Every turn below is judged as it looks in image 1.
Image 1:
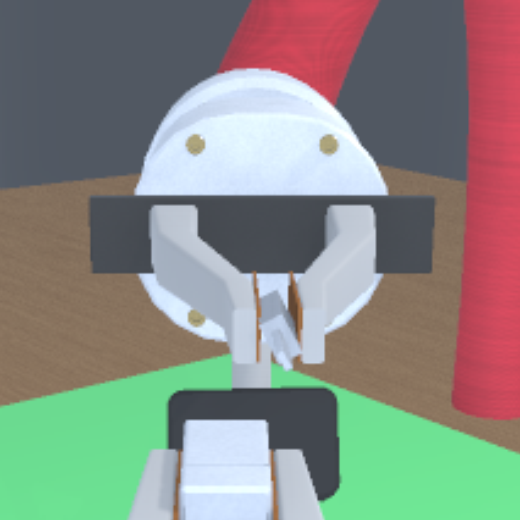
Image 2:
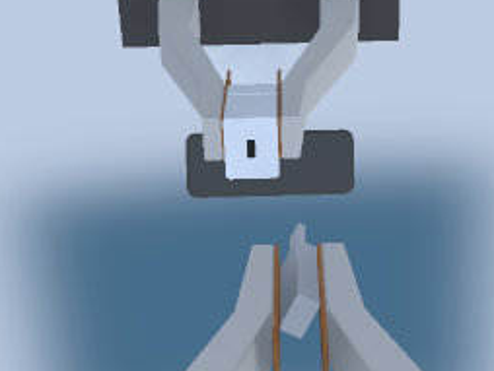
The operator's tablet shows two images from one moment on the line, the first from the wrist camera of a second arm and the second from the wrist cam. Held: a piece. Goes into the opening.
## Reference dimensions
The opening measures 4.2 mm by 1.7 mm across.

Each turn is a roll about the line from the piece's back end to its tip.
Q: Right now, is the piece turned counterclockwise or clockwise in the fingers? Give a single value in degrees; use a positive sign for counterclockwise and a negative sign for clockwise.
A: 28
